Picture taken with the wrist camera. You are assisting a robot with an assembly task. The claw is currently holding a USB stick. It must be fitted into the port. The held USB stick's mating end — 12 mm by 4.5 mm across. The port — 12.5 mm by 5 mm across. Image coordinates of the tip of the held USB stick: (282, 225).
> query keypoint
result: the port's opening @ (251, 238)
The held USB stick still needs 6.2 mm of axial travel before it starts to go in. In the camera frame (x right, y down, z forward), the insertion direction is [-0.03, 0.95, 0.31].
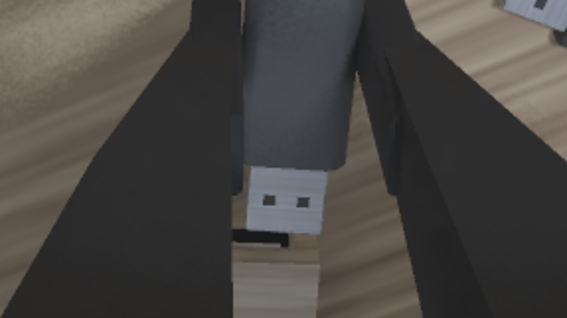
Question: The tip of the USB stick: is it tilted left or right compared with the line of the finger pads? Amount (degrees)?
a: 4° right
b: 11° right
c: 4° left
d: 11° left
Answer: c

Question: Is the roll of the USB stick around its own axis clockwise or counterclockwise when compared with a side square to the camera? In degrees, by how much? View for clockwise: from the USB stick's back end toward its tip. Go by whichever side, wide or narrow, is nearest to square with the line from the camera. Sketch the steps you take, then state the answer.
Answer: Across its tip, its midline runs from (244, 222) to (320, 227)
Square to the camera, that would run from (245, 220) to (320, 229)
So it's rolled about 6° counterclockwise
Answer: 6° counterclockwise

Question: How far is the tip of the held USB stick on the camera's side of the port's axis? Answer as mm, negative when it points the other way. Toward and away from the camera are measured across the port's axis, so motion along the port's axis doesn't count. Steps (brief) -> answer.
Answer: Tip at (282, 225), port at (251, 238)
Gap along the axis ≈ 6.2 mm
Pushed straight in, it lands at (280, 259)
Its miss has a component of 19.0 px closer to the camera
Scale that way ≈ 3.44 px/mm
Offset = 19.0 / 3.44 = 5.5 mm
Answer: +5.5

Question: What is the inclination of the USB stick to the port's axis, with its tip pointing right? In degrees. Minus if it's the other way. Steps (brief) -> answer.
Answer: Tip at (282, 225)
30 mm back along its center line: (299, 52)
If it were straight, that would be at (292, 52)
The difference has a component of 6.5 px right
At about 6.64 px/mm, that's 6.5 / 6.64 = 1.0 mm
Its back end leans asin(1.0 / 30) = 2° that way, so its tip points left
Answer: -2
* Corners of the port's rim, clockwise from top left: (213, 228), (288, 231), (289, 247), (213, 245)
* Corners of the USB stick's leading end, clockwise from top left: (244, 215), (319, 220), (321, 235), (245, 230)
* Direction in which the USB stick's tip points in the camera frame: [-0.07, 0.95, 0.31]
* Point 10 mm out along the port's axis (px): (254, 184)
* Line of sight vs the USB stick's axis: 59°
